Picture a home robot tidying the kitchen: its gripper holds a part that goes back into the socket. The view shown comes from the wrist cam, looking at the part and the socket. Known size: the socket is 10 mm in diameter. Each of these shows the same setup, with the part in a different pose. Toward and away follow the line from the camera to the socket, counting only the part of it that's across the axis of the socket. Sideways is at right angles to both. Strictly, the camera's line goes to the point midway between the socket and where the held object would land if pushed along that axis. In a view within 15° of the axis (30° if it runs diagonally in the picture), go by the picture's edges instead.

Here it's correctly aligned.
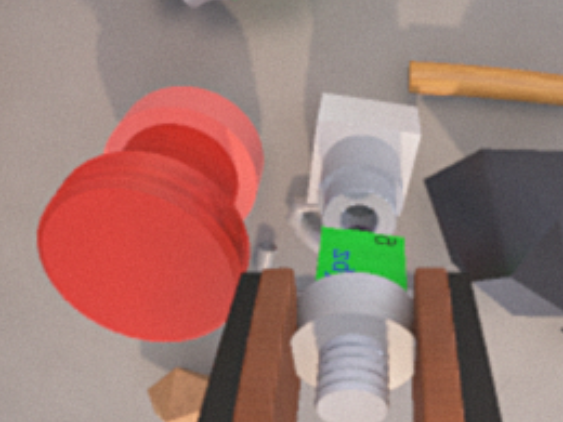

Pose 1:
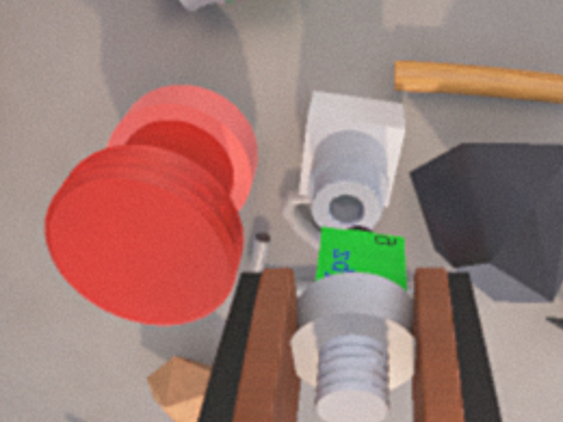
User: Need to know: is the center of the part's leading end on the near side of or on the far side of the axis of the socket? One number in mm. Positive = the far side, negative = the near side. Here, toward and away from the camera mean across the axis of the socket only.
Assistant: -4

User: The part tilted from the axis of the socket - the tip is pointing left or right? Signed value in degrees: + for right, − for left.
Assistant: 0

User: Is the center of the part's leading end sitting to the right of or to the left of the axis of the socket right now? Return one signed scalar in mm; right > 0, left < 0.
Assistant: 4

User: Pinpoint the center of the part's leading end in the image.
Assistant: (358, 239)

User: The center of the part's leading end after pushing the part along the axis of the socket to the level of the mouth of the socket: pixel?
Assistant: (360, 199)

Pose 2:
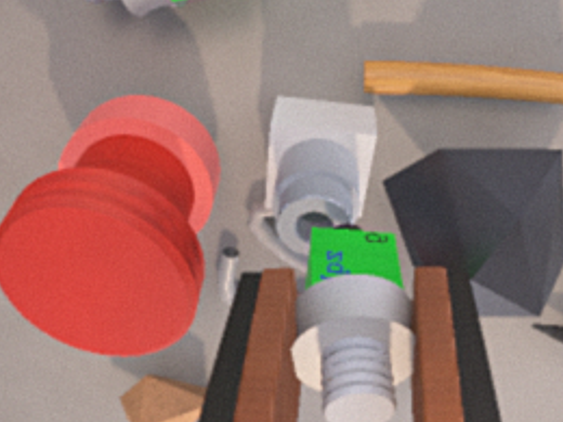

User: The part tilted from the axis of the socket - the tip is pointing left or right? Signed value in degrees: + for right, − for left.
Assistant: -3

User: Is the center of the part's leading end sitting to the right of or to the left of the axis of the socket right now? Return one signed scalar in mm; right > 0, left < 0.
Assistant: 8

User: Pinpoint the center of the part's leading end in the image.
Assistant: (346, 237)

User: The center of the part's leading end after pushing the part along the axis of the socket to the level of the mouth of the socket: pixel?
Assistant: (346, 227)

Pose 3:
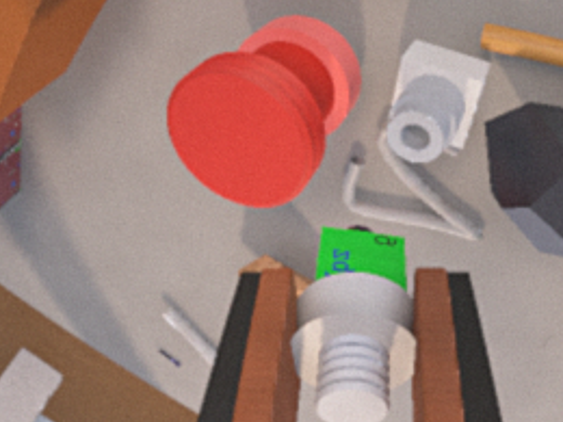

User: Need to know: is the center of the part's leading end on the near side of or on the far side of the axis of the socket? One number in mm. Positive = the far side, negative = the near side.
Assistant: -3

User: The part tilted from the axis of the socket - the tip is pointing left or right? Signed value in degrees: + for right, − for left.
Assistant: -16

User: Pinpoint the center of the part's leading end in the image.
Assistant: (358, 239)

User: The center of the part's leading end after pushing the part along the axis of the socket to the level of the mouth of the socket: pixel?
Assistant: (417, 130)

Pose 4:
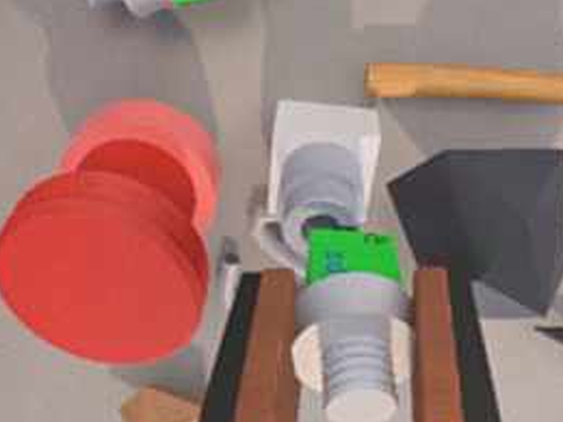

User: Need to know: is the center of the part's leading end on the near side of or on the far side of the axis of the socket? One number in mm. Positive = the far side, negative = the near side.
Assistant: 1

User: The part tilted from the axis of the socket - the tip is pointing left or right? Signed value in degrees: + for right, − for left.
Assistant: -2

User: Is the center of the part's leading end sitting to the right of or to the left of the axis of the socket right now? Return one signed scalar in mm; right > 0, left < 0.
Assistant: 6

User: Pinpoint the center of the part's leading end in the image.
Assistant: (344, 240)

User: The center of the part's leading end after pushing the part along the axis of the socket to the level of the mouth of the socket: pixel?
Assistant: (344, 233)

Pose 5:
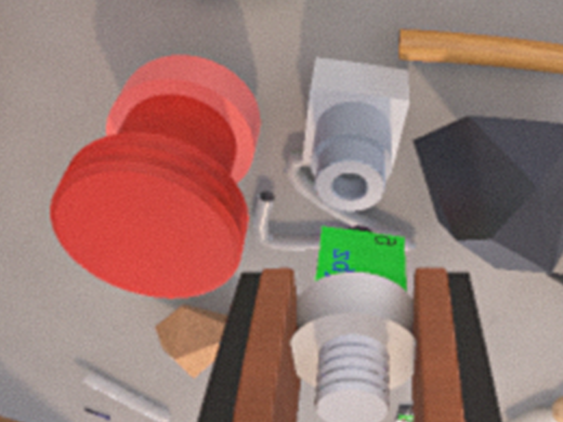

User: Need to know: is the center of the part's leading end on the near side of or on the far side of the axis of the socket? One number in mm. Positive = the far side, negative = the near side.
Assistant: -3

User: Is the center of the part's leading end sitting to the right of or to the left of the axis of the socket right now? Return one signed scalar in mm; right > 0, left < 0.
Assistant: 3

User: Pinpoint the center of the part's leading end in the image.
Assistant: (358, 239)

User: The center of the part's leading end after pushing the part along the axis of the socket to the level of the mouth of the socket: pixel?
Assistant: (360, 180)

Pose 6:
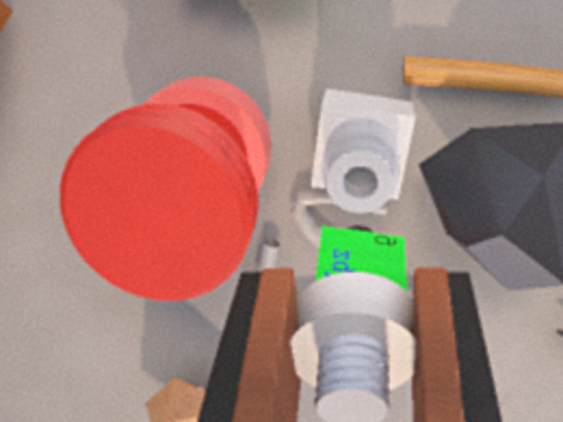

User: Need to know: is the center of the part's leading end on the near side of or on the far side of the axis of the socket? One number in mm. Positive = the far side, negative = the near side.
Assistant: 5

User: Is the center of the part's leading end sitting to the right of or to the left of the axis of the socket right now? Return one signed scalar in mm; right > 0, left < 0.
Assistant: 0

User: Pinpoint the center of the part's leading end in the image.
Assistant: (358, 239)

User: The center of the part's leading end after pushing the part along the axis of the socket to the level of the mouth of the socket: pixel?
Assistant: (360, 199)

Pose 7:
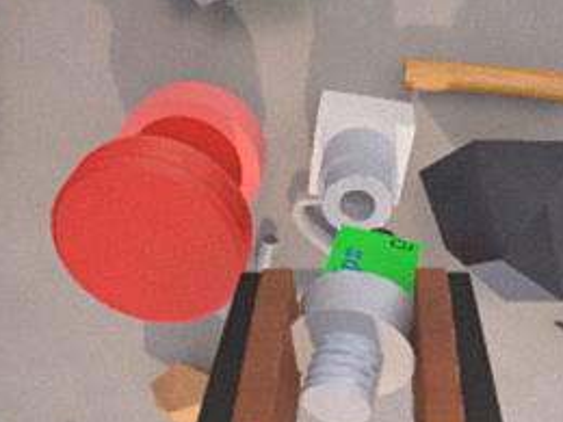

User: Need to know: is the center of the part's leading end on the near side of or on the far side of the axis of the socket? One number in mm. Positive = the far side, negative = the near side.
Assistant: -1

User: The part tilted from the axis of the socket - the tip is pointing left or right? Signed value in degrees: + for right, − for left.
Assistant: 10

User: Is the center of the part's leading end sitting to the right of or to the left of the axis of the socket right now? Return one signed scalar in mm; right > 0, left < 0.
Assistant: 7

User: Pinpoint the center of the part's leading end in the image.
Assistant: (380, 242)

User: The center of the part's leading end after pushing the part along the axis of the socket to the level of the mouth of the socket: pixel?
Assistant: (380, 203)
